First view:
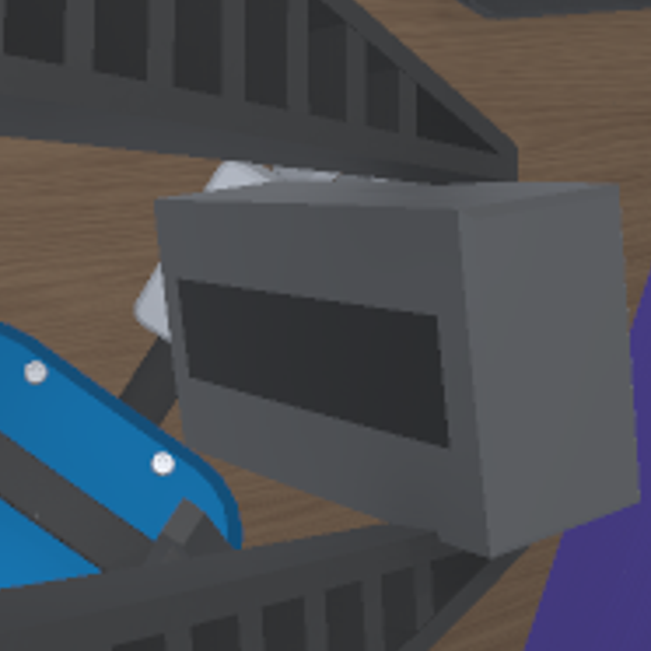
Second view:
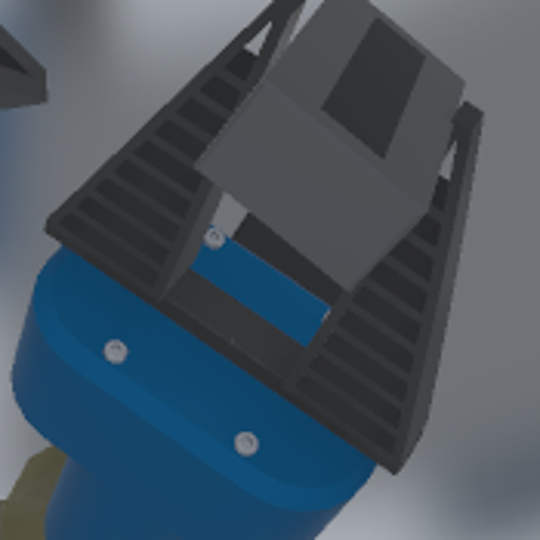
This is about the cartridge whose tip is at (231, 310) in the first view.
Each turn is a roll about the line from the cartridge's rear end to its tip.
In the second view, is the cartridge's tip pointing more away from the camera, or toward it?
toward
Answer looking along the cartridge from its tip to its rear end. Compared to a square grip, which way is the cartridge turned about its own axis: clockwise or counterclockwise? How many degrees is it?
clockwise, 10°
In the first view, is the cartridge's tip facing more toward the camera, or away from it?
away
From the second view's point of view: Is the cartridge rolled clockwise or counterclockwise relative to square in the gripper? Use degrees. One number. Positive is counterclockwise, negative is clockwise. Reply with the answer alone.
-10
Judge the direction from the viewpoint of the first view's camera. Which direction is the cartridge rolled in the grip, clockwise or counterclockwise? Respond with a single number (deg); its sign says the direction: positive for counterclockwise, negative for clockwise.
10
